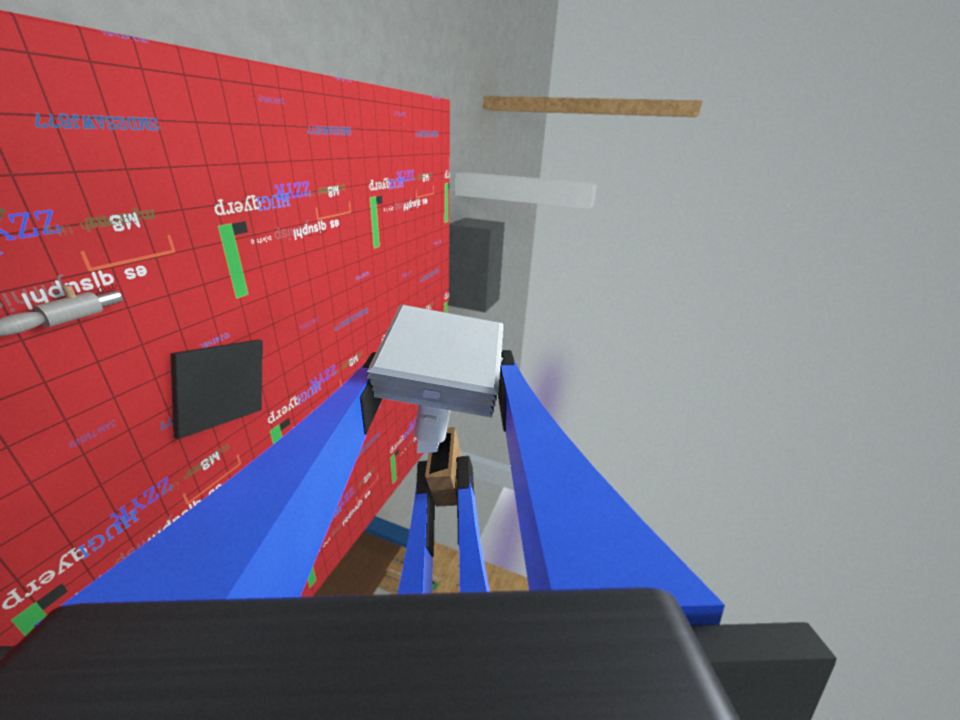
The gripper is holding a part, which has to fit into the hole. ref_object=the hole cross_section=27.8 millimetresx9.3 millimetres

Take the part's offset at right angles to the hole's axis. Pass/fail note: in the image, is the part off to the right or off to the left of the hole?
Off to the left
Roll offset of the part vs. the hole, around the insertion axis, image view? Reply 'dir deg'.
cw 4
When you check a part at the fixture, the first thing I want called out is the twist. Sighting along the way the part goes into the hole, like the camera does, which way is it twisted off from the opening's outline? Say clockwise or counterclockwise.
clockwise
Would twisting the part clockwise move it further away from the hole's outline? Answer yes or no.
Yes
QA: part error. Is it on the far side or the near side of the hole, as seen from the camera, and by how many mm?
Near side, 5.7 mm
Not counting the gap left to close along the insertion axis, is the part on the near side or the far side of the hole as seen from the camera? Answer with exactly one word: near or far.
near
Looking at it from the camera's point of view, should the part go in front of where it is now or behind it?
behind
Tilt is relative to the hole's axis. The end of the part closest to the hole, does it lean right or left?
It leans left.
